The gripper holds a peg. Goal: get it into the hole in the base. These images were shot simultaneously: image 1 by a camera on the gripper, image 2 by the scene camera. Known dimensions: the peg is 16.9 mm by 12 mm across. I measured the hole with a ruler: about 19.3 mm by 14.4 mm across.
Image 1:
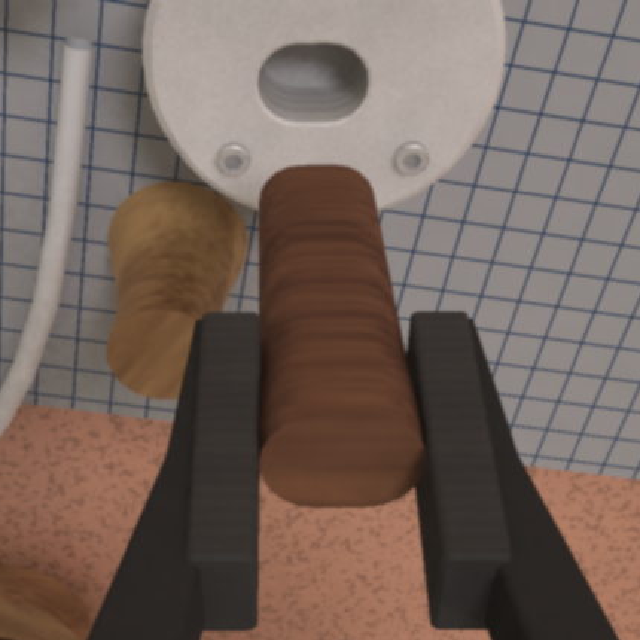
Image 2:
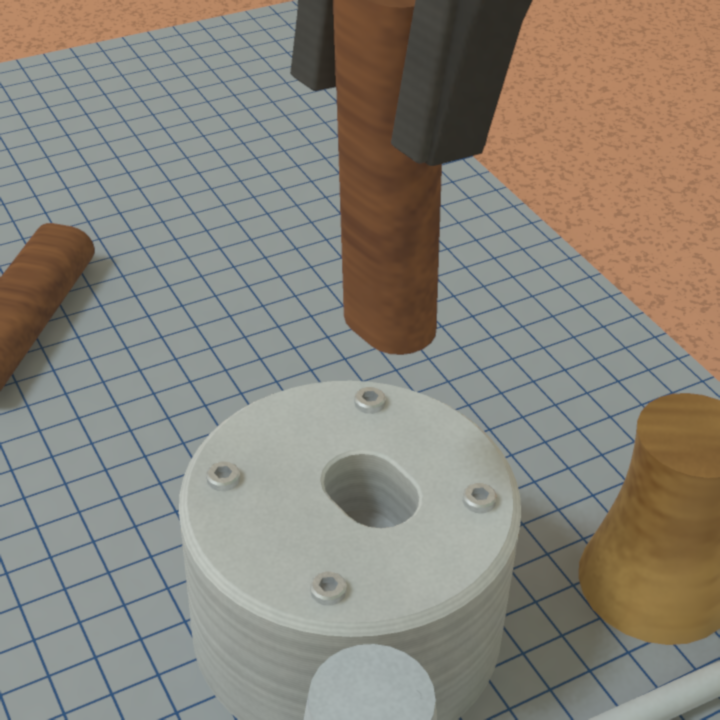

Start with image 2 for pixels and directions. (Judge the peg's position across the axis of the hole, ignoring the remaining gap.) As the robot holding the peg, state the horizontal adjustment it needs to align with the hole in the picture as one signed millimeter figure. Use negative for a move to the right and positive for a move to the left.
+1.8 mm

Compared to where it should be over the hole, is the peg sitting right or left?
right

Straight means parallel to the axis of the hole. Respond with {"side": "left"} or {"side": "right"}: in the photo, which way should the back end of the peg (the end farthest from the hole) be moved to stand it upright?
{"side": "right"}

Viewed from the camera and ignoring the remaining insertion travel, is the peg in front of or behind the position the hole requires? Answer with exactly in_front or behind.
behind

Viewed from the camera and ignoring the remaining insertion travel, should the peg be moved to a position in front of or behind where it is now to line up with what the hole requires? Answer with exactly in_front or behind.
in_front
